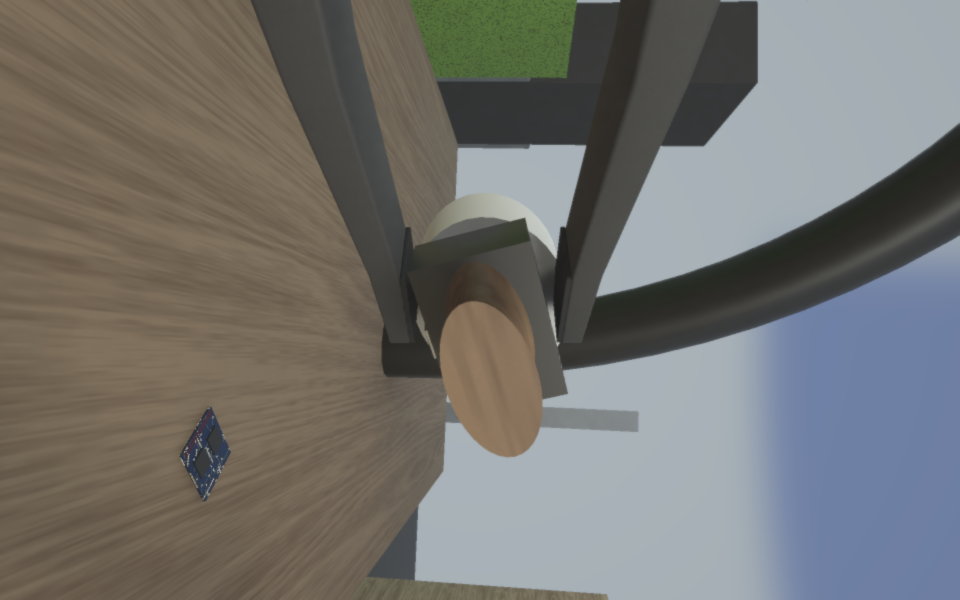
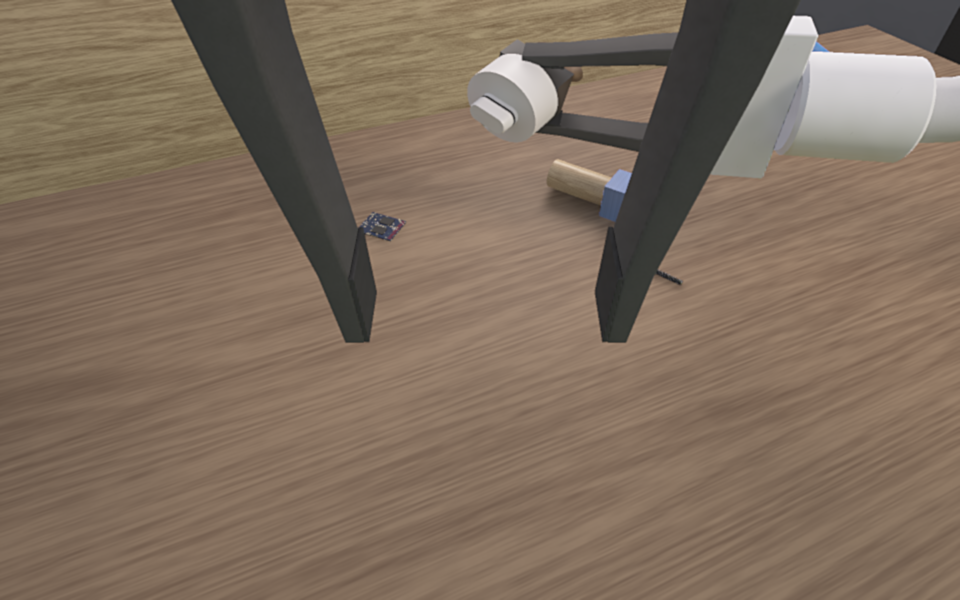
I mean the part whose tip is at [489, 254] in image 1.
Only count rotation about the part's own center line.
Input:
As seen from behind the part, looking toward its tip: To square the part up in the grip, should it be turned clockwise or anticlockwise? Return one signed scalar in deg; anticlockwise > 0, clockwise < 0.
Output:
-15

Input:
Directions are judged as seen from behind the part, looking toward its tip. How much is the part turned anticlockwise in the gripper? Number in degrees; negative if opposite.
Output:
15

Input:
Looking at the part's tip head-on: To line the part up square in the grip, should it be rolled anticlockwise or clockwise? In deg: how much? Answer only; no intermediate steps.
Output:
15° anticlockwise
